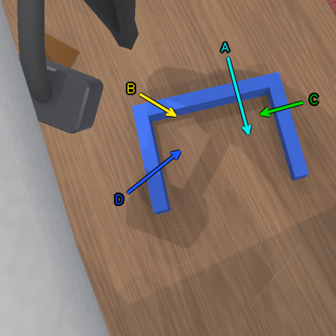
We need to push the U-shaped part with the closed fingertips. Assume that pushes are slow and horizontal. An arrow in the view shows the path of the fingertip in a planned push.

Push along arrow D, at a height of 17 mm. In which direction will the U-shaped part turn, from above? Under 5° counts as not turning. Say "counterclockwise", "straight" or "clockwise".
straight
